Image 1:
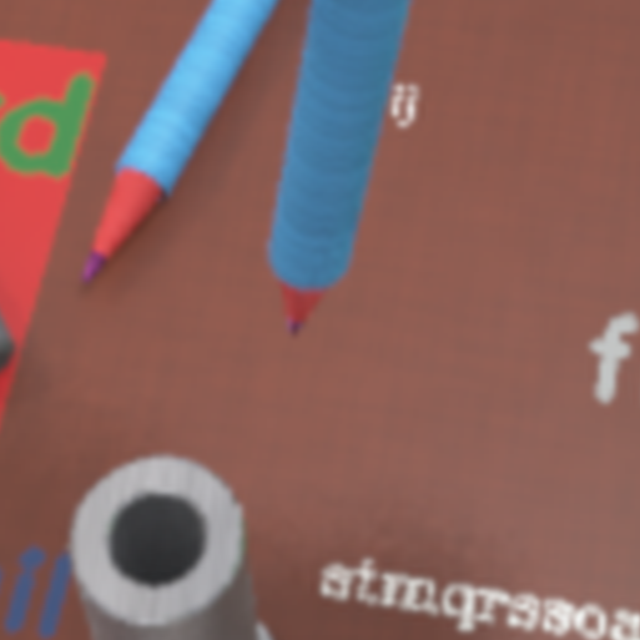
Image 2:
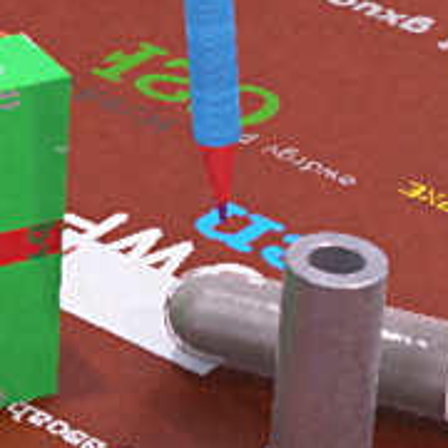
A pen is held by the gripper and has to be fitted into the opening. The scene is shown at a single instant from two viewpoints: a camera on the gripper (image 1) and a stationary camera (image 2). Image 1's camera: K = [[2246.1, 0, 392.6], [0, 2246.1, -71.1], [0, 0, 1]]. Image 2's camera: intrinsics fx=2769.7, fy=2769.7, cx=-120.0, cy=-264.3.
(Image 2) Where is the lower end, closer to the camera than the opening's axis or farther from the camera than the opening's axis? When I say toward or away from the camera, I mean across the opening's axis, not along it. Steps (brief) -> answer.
Image 2: lower end at (223, 222), opening at (336, 258)
Image 1: lower end at (293, 331), opening at (156, 537)
Let g be the gap along the axis, d the offset away from image 2's camera, and s the offset to the right in image 2
s ≈ -19.9 mm
In image 2 it looks 3.8 mm out along the axis: 0.86 g + 0.51 d + 0.01 s = 3.8
In image 1 it looks 16.9 mm out along the axis: 0.39 g - 0.91 d - 0.13 s = 16.9
Solving: g = 11.1 mm, d = -11.0 mm
=> Closer
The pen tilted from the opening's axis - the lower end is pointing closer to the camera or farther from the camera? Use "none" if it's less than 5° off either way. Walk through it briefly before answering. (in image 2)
If it were straight, the pen would be seen about 60° from end-on
It's seen about 63° from end-on
Its tail end leans 63 - 60 = 3° farther from the camera, so its lower end points closer to the camera
=> none
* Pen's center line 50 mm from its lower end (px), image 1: (348, 64)
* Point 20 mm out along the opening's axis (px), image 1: (139, 456)
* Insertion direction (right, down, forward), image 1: [0.00, 0.61, 0.79]
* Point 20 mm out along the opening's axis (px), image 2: (345, 158)
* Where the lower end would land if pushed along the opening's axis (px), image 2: (219, 278)
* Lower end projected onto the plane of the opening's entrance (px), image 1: (297, 378)
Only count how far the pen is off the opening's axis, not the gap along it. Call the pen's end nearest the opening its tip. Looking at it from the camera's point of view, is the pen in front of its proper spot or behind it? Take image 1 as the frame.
behind
